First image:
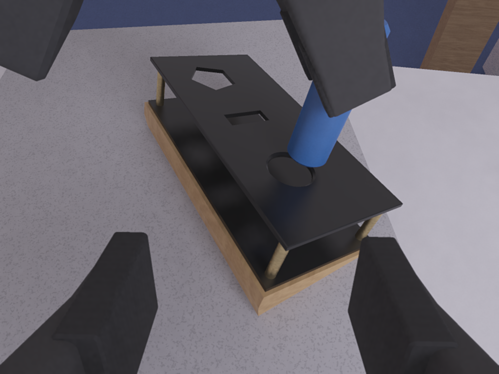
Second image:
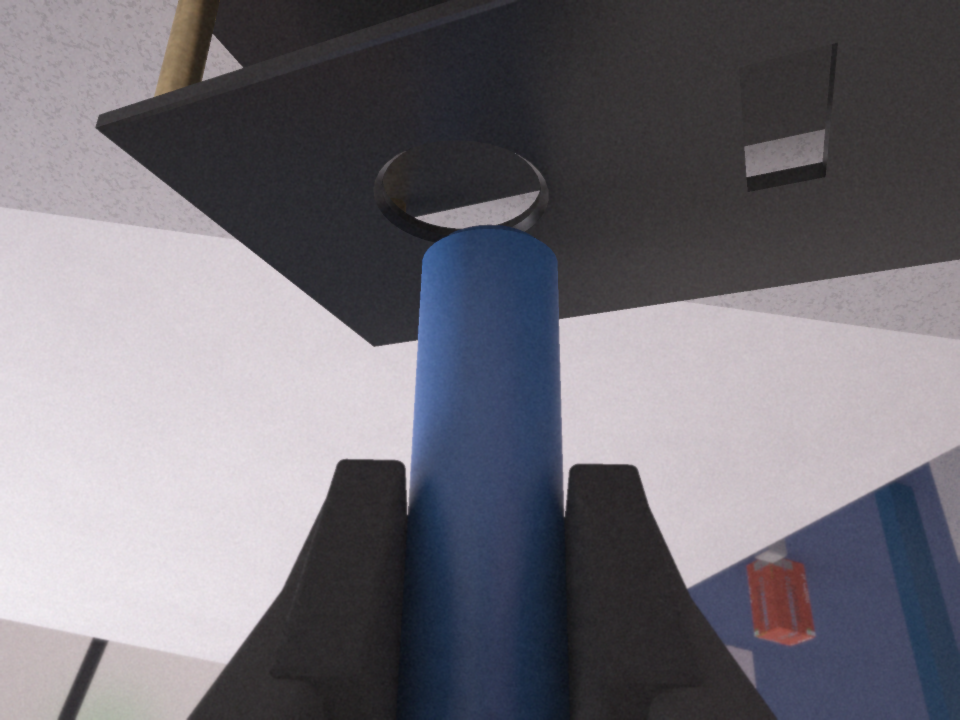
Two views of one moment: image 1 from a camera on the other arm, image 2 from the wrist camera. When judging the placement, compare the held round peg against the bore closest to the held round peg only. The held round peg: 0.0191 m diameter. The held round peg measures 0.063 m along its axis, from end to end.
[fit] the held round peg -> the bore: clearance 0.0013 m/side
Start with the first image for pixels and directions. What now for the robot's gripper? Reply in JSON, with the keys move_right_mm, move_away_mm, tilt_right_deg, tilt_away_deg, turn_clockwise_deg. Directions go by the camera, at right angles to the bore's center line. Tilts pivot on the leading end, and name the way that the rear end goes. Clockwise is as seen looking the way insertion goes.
{"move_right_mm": -4.0, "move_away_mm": -6.9, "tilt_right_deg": 0, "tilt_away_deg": 0, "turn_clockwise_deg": 0}
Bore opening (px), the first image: (291,168)
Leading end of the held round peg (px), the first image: (305,156)
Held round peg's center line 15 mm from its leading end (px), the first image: (317,130)
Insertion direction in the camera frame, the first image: [-0.23, 0.71, 0.67]
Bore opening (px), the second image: (461,199)
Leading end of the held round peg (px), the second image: (490,254)
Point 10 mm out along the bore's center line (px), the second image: (459,262)
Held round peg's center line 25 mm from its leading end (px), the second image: (487,422)
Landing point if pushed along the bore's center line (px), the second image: (490,227)
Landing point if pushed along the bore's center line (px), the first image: (302,163)
